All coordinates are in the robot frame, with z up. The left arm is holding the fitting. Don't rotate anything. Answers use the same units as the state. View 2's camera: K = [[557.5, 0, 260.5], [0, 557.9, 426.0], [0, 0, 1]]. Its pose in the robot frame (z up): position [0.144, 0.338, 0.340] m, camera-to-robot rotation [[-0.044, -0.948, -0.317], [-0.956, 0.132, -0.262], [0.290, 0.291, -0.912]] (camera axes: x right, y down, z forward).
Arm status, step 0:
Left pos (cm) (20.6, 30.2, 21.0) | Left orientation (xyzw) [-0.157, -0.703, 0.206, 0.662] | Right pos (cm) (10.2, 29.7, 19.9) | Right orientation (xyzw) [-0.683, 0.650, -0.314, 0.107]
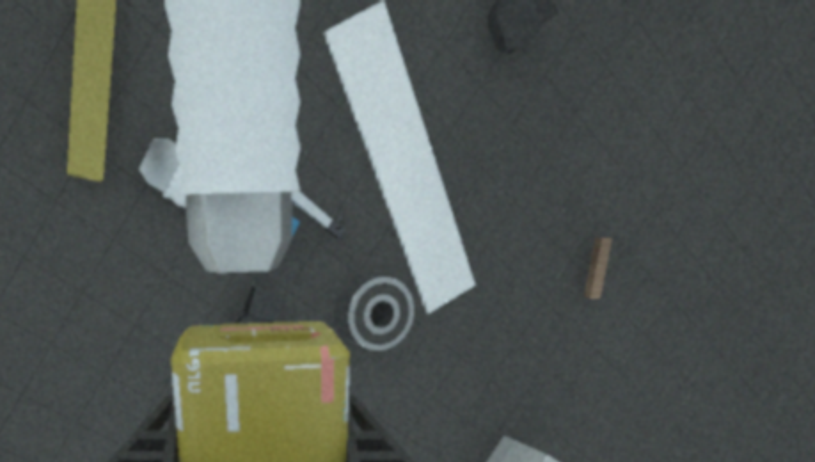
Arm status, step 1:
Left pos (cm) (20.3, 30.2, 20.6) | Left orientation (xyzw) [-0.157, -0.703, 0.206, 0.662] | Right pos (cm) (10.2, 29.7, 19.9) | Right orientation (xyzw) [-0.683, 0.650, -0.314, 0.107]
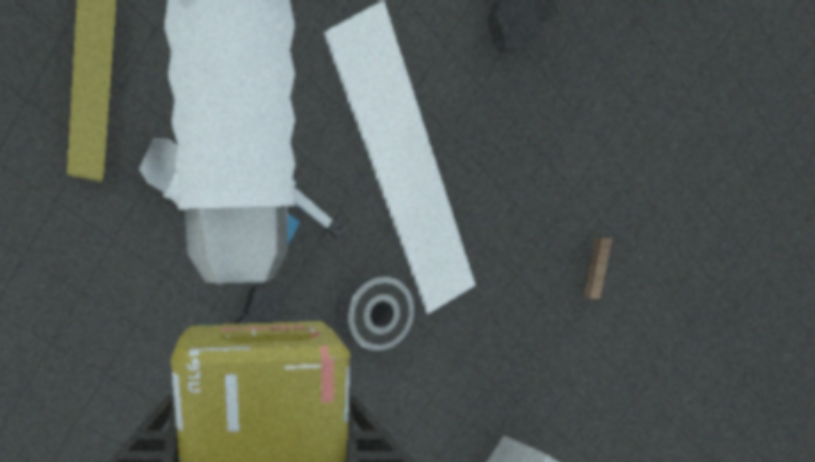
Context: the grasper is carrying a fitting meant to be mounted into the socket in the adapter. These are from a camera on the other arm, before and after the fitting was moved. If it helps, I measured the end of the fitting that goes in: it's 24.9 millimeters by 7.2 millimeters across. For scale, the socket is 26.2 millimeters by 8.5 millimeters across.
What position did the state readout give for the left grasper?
(20.3, 30.2, 20.6)
